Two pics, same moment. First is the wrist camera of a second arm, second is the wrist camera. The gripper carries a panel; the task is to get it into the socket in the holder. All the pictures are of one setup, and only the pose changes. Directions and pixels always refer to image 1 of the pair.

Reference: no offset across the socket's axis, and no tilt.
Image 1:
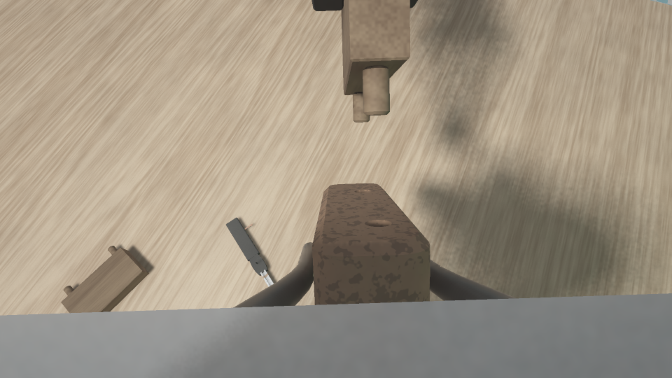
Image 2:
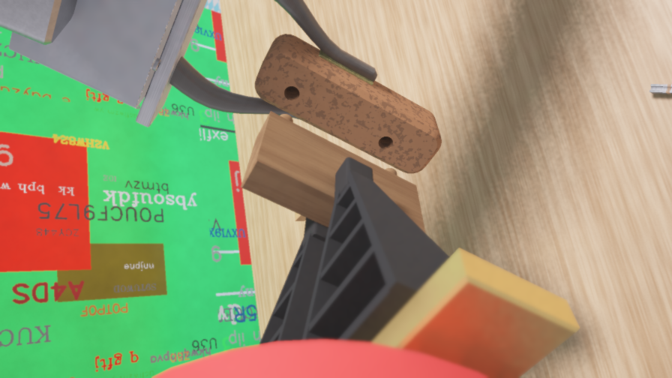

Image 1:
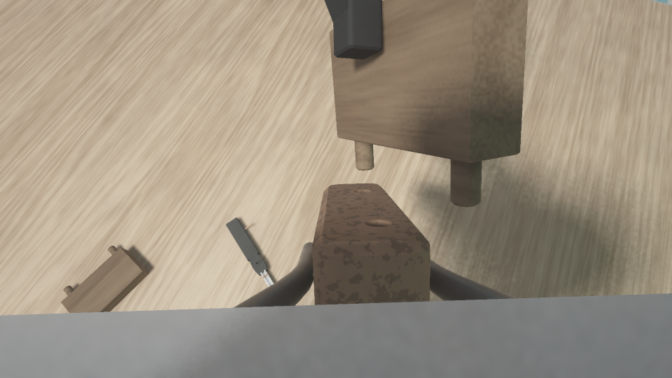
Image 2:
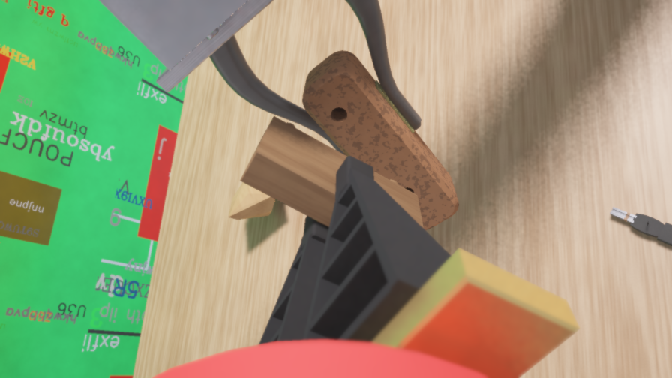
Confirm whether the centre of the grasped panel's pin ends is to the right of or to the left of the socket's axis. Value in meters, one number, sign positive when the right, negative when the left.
0.0093
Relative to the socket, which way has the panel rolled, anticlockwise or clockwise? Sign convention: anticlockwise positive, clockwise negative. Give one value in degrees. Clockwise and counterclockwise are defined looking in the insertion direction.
22
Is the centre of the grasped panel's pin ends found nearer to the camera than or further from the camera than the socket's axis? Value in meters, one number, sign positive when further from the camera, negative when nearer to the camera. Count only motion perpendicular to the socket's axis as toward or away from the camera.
-0.0091
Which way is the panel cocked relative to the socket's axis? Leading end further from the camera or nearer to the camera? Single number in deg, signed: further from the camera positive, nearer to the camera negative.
6
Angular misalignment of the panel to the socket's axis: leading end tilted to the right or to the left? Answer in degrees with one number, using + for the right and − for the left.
2
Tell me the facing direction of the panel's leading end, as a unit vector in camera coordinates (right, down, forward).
[0.08, 0.97, 0.24]
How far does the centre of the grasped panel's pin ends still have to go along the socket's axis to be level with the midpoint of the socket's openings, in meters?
0.0073 m

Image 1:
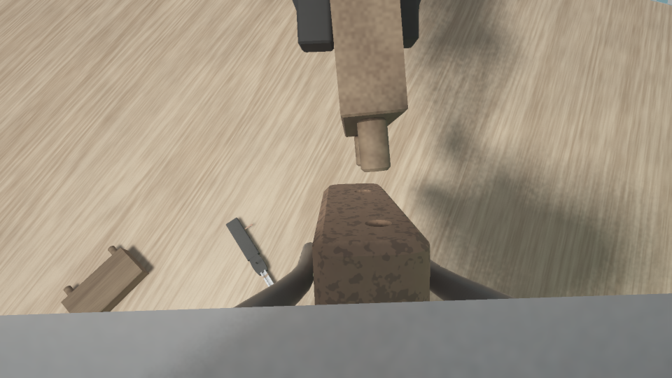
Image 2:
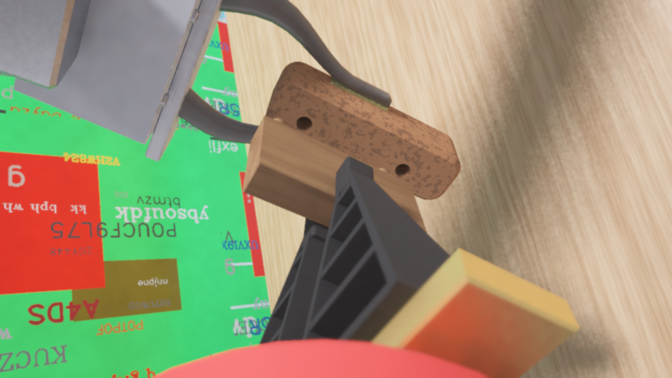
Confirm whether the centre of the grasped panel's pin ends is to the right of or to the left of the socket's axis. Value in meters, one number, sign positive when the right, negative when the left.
0.0003
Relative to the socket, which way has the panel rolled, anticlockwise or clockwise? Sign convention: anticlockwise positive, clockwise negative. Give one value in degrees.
-2
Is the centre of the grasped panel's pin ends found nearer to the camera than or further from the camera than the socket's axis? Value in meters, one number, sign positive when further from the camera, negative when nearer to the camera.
-0.0102
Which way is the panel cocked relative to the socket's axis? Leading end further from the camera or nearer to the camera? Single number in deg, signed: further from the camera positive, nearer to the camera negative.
-4
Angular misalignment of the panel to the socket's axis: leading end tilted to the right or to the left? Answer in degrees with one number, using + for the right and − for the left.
4
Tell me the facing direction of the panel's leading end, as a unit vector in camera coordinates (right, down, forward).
[0.09, 0.99, 0.08]
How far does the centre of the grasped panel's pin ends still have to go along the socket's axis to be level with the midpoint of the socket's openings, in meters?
0.0114 m

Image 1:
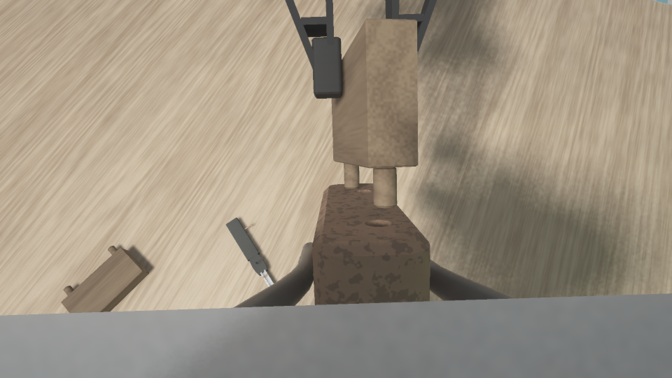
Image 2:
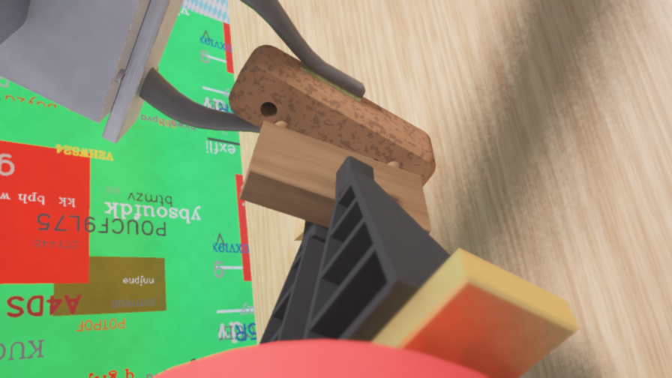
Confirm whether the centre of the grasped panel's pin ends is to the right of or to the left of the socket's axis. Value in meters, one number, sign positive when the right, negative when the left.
-0.0011
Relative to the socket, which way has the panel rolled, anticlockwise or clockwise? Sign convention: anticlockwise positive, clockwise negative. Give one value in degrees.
8
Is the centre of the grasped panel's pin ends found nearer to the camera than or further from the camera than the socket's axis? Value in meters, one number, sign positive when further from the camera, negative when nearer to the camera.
0.0067
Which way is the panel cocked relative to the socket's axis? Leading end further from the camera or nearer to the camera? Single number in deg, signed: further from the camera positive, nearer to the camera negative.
-3
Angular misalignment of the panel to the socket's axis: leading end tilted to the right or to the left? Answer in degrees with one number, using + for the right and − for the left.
0
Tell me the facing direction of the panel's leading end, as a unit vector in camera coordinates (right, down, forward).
[0.03, 0.99, 0.10]
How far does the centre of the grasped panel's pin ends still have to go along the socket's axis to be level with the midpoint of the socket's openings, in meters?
0.0012 m

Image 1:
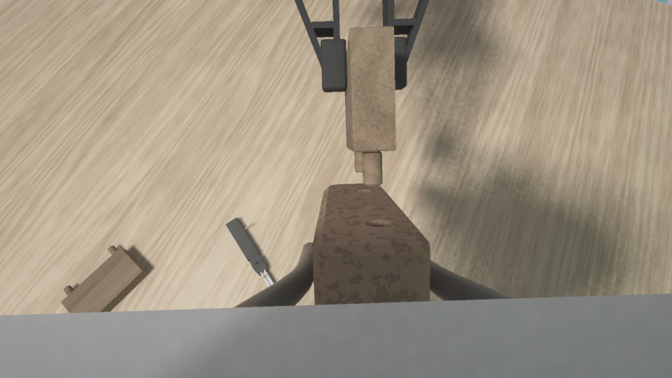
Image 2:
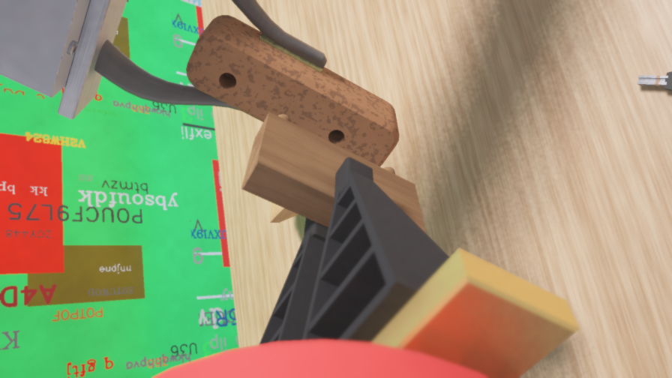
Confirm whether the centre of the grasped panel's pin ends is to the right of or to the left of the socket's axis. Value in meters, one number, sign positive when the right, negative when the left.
-0.0007
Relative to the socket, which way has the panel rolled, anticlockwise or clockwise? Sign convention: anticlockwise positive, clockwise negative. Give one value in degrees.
0
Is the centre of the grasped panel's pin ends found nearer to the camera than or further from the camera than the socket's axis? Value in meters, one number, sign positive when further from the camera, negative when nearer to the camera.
0.0229
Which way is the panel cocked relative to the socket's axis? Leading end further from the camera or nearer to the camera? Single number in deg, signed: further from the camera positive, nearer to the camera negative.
-1
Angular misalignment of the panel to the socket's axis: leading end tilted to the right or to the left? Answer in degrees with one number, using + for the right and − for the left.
0
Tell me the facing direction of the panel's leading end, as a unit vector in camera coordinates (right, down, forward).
[0.04, 0.99, 0.12]
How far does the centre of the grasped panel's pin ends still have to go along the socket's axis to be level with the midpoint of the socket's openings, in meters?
0.0047 m
